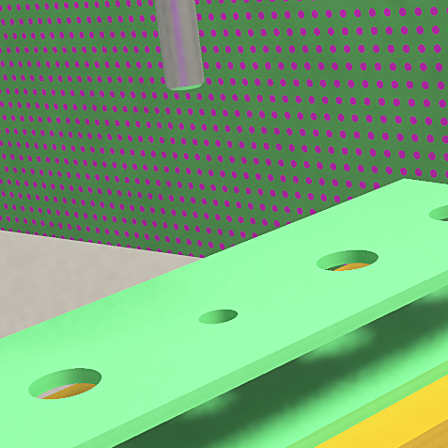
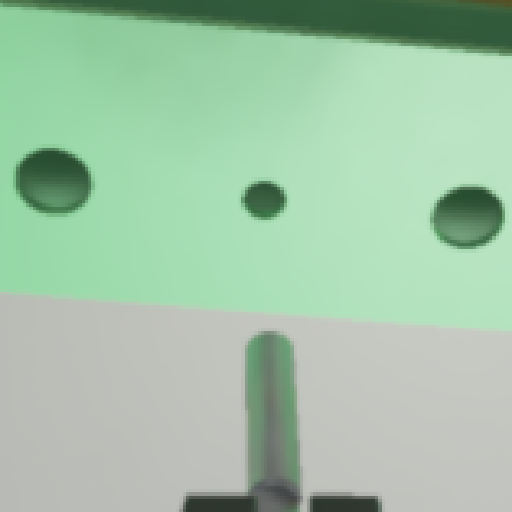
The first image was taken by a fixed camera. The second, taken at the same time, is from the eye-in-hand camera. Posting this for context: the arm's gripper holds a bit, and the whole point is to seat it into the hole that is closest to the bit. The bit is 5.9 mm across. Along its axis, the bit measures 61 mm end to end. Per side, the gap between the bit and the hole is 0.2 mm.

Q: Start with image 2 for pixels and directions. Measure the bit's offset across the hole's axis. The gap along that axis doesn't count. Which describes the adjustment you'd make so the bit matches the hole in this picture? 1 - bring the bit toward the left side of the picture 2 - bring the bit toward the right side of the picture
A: 1
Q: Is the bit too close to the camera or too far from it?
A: Too close
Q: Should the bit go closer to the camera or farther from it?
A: Farther
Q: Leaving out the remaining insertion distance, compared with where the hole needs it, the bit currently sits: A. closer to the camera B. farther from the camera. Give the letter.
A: A
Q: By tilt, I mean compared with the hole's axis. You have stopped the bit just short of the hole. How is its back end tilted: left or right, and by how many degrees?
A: Right, 2.1°
